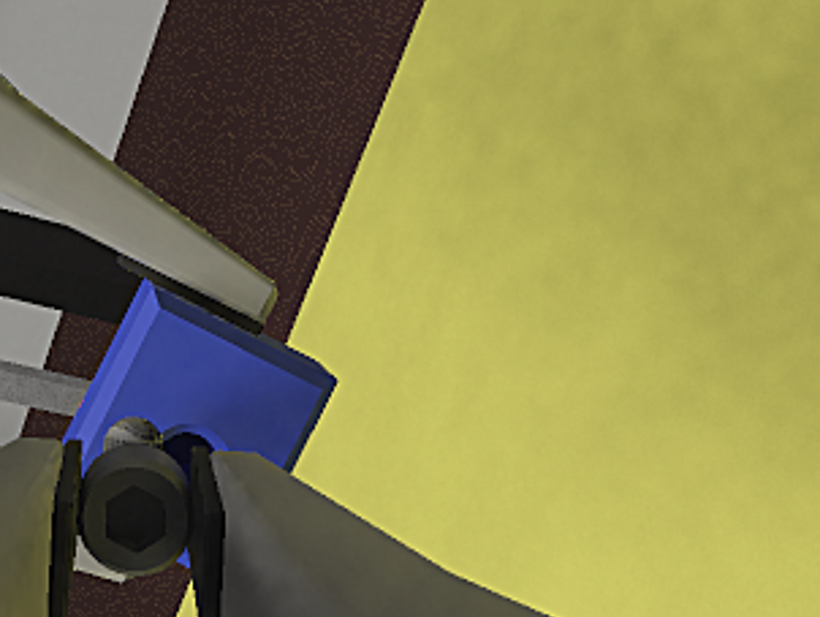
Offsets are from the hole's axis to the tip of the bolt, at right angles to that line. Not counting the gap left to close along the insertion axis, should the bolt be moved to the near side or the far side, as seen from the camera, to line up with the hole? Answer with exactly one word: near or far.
far

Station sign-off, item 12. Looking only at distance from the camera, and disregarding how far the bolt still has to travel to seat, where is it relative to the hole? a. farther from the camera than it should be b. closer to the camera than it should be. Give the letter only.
b

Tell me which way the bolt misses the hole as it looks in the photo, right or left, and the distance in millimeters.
Left, 6.3 millimeters

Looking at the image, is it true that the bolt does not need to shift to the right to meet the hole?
No

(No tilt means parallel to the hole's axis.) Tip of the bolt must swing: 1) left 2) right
1
